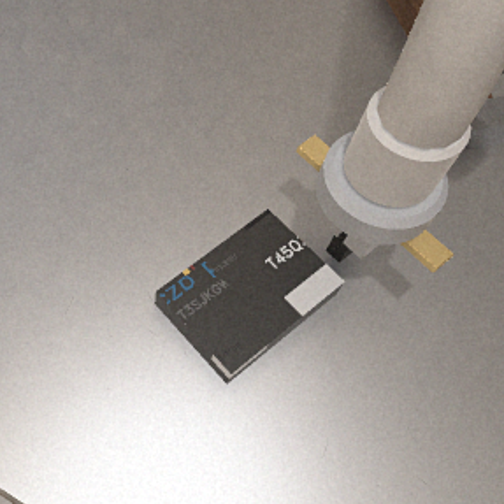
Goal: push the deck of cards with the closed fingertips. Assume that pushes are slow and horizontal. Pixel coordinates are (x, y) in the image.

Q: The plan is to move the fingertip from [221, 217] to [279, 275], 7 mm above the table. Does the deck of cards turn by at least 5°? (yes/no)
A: yes
